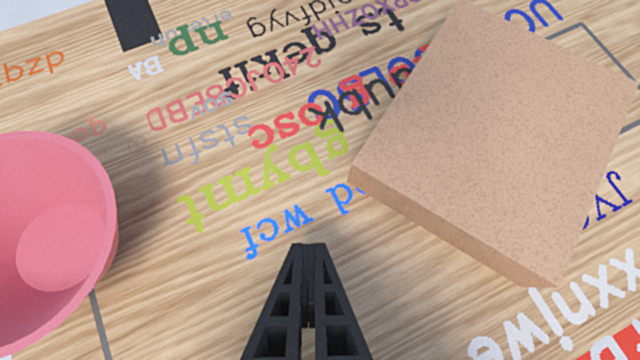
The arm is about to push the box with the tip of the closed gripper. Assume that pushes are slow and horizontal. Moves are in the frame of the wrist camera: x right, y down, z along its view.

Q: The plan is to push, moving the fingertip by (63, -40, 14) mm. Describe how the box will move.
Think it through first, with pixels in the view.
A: The push goes from (308, 254) to (441, 165).
In the view, it goes mostly right.
The center of mass is at (488, 133). Projected to the push's height, it's at (494, 128).
The push's line passes through the center of mass.
Pushing right, through the center of mass, slides it with almost no turn.
Answer: It slides along with almost no turn.

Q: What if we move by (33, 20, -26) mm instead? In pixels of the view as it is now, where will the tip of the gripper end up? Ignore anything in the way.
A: (398, 327)

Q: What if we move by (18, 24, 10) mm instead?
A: (348, 301)
